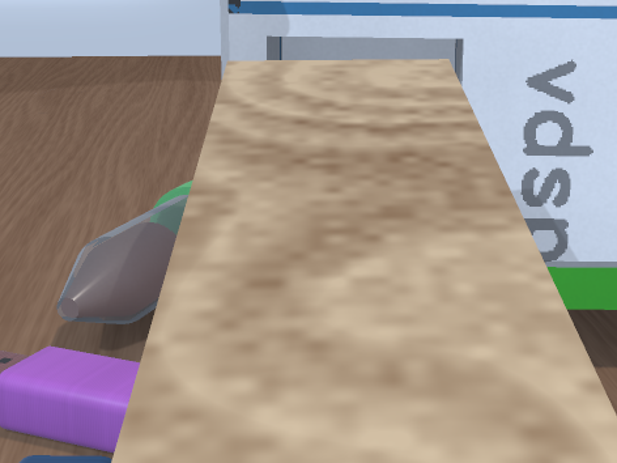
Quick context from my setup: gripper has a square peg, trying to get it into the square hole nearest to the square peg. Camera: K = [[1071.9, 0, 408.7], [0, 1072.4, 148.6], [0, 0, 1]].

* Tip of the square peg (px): [339, 163]
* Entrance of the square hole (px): [364, 134]
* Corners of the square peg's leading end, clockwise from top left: [227, 60], [448, 59], [443, 258], [236, 263]
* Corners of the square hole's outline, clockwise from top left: [266, 36], [463, 38], [458, 227], [269, 225]
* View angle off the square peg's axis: 20°
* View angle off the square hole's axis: 12°
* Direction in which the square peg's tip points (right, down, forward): [-0.09, -0.33, 0.94]
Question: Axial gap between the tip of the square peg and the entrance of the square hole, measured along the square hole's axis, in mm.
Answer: Unclear when looking along the axis: about 7 to 26 mm. A look from the side would help.
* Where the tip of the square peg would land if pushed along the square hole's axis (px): [346, 136]
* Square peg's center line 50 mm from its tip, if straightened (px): [315, 268]
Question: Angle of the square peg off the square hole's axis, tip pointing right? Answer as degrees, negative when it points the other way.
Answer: -4
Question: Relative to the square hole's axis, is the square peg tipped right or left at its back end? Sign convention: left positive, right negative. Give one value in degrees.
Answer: -4
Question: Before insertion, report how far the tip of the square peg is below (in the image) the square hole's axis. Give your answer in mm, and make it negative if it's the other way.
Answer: 0
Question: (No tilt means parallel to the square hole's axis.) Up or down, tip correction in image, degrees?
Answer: Down 7°
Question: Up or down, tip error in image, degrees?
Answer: Up 7°
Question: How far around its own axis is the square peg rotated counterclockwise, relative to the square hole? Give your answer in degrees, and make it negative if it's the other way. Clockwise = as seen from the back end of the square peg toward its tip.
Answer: 0
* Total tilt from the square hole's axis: 8°
